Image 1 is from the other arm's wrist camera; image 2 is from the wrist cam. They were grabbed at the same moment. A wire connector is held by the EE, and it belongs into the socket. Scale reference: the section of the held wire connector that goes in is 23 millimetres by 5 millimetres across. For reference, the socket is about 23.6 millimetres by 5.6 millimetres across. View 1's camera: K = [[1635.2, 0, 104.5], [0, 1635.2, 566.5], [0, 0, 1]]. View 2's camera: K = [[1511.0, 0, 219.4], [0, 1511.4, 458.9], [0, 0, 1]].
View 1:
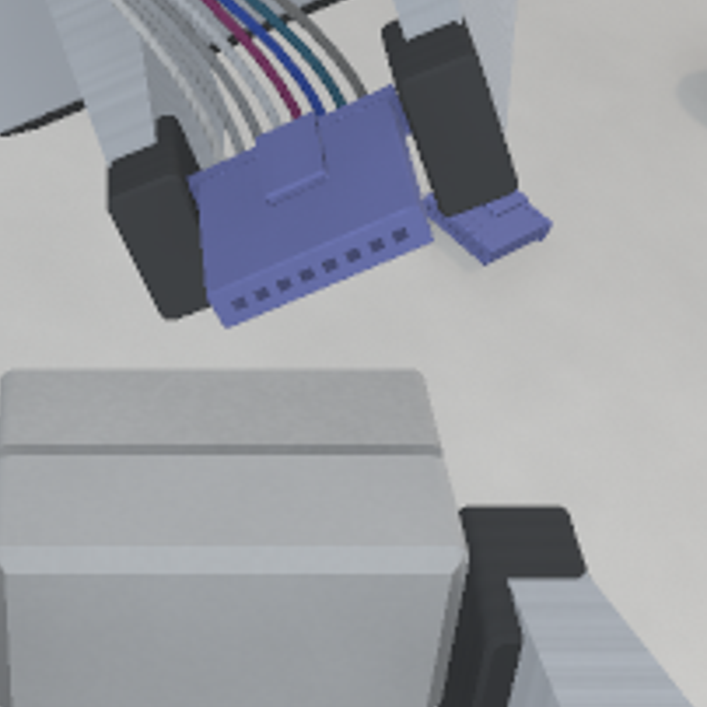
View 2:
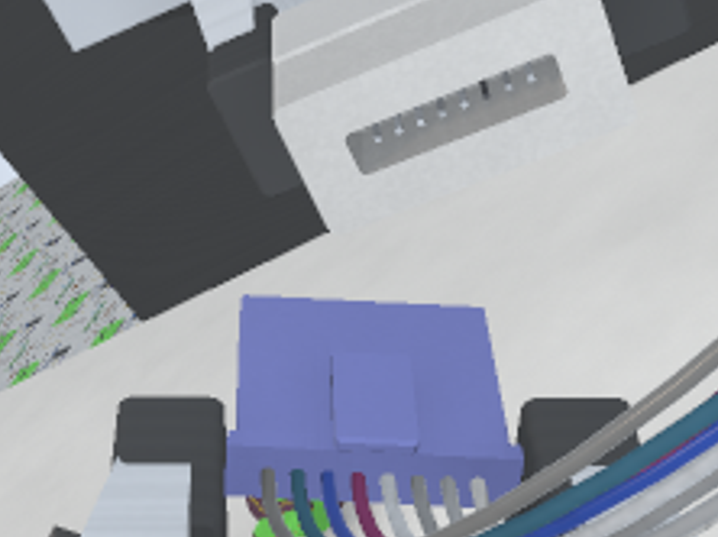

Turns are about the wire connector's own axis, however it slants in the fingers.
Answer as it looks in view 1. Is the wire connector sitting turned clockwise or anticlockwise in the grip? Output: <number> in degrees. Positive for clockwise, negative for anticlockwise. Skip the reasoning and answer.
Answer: -3
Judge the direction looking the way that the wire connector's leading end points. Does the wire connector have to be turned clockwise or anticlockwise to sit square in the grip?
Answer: anticlockwise
